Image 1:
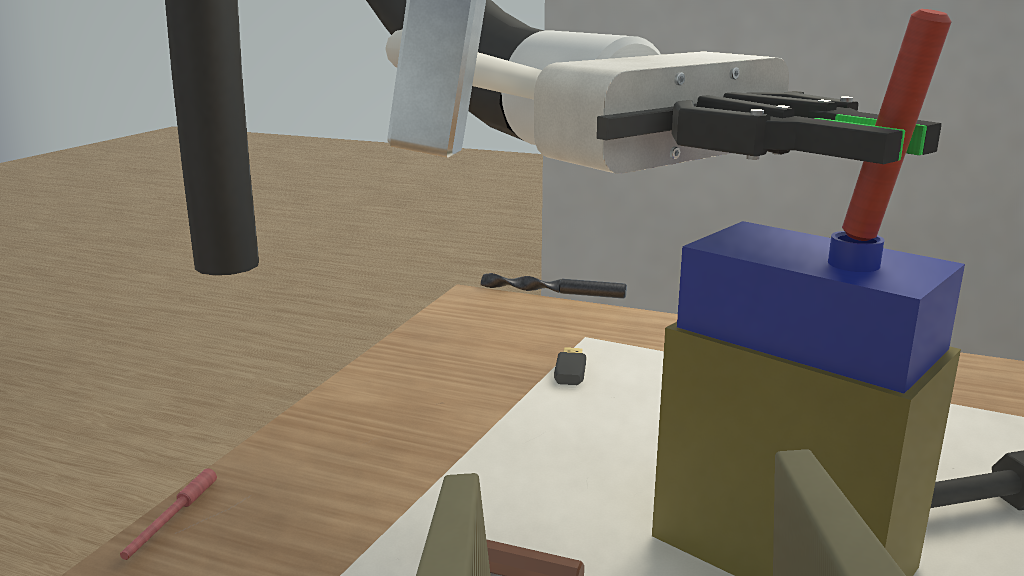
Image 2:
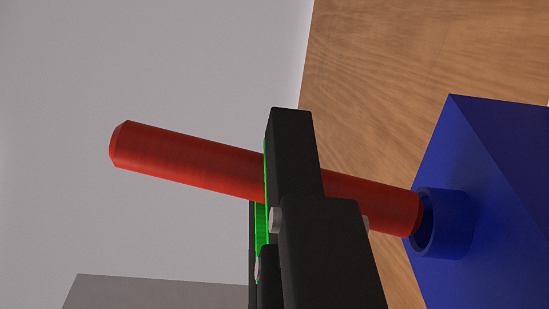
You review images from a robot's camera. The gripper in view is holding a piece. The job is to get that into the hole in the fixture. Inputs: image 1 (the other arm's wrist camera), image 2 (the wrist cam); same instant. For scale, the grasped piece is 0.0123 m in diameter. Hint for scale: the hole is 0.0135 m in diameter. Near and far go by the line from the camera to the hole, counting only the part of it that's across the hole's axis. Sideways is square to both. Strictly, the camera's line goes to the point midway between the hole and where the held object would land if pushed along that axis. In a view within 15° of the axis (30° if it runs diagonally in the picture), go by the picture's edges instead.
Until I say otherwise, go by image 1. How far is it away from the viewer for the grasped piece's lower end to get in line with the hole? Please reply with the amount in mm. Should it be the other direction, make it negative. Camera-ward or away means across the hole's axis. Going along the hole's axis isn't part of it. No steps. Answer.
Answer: 1.2

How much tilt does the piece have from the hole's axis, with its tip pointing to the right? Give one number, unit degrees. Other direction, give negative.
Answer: -9

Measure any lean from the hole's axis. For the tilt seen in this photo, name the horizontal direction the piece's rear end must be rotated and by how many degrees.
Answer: Left, 9°

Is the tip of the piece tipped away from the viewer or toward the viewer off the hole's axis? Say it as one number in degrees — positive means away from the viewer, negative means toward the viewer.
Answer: 6
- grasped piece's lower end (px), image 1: (857, 235)
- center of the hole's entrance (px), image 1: (857, 237)
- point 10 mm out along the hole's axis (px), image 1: (861, 210)
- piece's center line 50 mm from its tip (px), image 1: (903, 101)
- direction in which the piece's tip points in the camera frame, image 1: [-0.11, 0.87, 0.48]
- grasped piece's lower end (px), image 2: (417, 216)
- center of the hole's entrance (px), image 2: (419, 221)
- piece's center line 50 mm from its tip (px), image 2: (227, 169)
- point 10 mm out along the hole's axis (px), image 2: (382, 218)
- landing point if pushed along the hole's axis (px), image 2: (420, 217)
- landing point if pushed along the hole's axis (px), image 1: (857, 238)

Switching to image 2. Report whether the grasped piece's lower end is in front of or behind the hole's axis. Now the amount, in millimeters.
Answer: in front, 0.4 mm
